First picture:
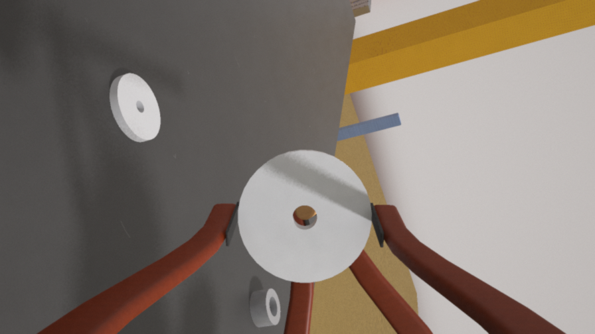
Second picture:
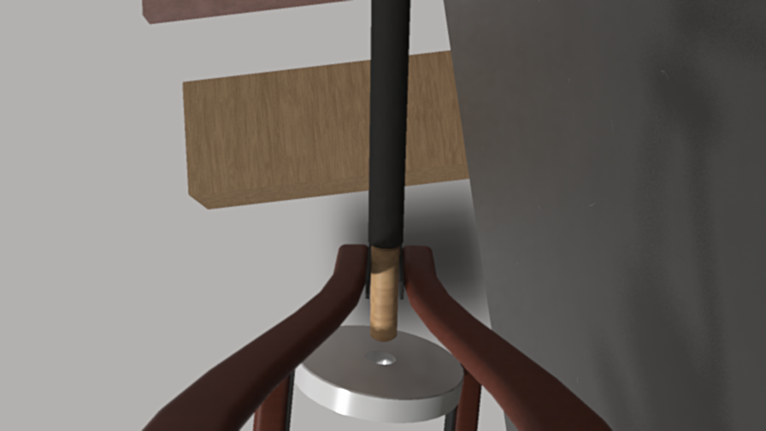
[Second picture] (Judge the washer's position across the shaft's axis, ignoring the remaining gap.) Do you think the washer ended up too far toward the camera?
Yes
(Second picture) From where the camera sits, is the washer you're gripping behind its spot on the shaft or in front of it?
In front
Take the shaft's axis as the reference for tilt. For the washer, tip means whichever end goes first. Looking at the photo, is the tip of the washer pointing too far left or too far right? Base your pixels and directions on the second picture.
It's pointing too far right.
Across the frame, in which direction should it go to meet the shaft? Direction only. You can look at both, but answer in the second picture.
right
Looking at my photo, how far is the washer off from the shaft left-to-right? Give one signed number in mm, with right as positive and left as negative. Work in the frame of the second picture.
-0.7 mm
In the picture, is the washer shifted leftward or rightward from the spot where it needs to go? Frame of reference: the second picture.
It's shifted leftward.
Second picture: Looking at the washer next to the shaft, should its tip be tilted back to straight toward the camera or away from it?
Its tip should be tilted back toward the camera.
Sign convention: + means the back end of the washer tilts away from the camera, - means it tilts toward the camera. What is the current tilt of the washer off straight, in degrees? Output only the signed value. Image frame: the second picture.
-7
